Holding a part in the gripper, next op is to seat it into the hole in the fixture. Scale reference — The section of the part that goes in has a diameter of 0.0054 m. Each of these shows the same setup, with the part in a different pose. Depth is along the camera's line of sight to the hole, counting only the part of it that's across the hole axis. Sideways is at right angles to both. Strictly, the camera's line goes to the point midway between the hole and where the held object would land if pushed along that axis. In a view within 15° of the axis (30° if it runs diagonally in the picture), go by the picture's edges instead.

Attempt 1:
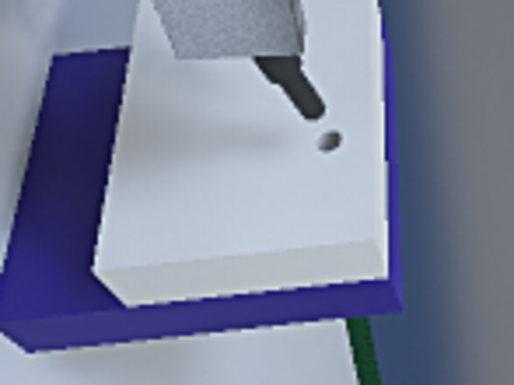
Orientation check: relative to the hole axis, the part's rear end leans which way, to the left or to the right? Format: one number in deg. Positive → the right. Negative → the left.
-10
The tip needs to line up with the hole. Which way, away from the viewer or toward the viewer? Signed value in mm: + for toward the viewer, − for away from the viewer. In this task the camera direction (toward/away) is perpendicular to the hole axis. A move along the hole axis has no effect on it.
-1.3
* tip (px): (314, 111)
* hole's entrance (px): (328, 140)
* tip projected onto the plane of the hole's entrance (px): (327, 145)
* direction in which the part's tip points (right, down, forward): [0.26, 0.51, 0.82]
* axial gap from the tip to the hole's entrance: 12.3 mm

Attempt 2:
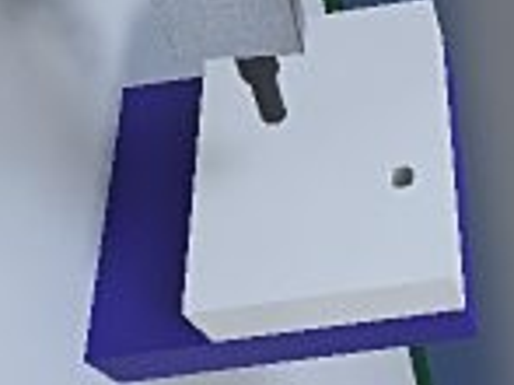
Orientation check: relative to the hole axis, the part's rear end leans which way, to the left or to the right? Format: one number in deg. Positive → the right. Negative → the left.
8
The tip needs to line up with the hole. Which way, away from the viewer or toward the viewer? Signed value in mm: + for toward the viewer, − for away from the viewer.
13.5
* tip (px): (273, 114)
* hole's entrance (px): (401, 176)
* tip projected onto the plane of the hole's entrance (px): (304, 168)
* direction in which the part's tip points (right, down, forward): [-0.01, 0.54, 0.84]
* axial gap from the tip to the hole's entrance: 21.6 mm

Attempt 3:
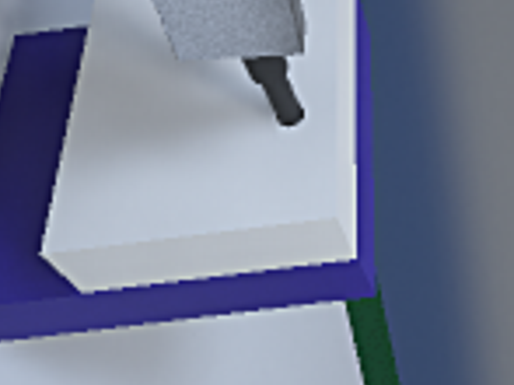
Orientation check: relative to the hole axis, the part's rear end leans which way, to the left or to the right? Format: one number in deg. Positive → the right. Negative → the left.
0
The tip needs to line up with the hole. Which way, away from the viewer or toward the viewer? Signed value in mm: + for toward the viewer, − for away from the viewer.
0.0
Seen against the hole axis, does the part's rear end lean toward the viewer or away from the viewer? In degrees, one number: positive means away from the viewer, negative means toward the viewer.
0
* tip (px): (290, 114)
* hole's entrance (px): (290, 115)
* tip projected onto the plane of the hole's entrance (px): (290, 115)
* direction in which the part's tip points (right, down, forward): [0.10, 0.53, 0.84]
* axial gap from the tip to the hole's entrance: 0.2 mm

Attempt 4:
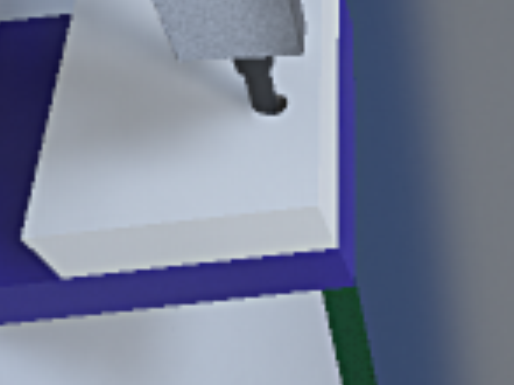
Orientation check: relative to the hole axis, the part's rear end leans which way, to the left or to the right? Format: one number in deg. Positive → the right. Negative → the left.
6
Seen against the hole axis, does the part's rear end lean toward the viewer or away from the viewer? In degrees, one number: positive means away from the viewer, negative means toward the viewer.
-7
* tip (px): (264, 103)
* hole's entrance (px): (273, 104)
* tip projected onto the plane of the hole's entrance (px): (265, 105)
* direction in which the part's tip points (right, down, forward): [-0.08, 0.48, 0.87]
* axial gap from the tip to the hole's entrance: 0.6 mm

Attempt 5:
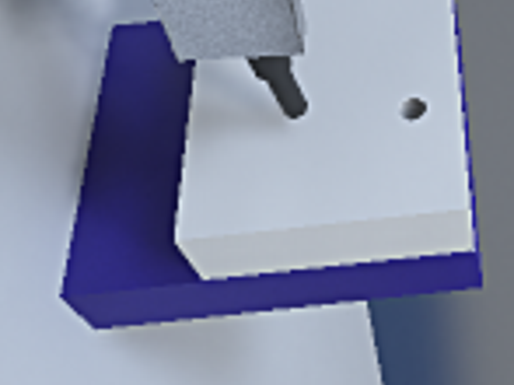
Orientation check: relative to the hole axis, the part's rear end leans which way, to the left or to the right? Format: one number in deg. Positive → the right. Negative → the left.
-4
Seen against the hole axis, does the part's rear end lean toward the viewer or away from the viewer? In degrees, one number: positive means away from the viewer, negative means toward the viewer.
-1
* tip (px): (296, 108)
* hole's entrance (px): (412, 108)
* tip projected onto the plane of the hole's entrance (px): (301, 121)
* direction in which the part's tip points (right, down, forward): [0.13, 0.50, 0.86]
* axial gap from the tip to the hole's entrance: 4.4 mm
